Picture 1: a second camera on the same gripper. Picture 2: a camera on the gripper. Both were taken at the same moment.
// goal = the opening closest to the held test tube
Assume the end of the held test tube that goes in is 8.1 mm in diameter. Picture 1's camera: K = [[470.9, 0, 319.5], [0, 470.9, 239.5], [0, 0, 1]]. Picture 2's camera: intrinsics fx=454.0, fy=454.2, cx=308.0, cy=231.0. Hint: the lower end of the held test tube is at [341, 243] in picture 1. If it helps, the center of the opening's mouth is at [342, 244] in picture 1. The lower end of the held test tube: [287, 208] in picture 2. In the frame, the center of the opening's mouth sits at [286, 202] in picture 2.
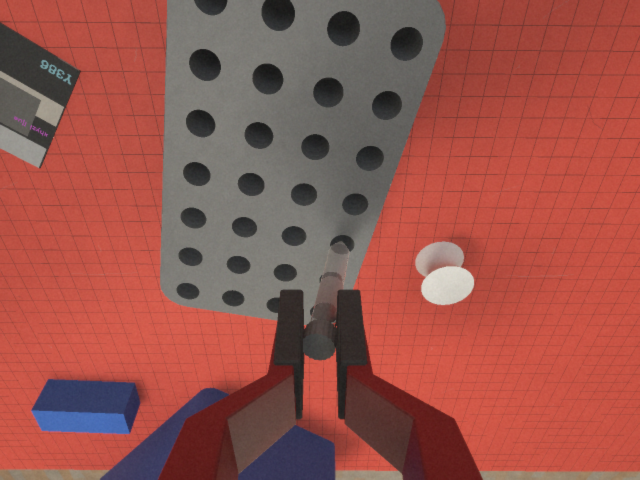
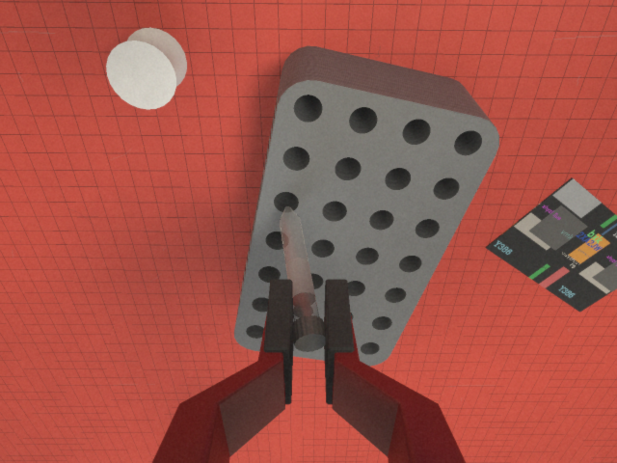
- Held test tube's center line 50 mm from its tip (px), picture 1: [323, 322]
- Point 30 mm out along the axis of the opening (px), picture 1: [345, 296]
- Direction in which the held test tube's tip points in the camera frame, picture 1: [0.15, -0.48, 0.86]
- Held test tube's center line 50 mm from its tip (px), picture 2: [305, 312]
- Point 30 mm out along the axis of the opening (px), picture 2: [282, 250]
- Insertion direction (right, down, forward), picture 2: [0.00, -0.60, 0.80]
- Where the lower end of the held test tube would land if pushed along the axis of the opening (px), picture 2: [287, 206]
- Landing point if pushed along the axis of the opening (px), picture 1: [340, 241]
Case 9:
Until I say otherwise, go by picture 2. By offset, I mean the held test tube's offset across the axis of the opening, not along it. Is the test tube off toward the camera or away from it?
away
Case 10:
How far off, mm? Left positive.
-0.7 mm
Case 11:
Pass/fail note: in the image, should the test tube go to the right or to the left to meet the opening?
To the left
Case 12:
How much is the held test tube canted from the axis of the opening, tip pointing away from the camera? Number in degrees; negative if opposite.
-7
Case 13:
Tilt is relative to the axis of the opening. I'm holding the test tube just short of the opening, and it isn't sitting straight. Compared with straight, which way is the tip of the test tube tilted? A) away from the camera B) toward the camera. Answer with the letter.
B
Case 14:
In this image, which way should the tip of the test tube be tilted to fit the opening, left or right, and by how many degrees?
Right, 9 degrees
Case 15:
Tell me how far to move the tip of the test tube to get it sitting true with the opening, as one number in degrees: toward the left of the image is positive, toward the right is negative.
-9°
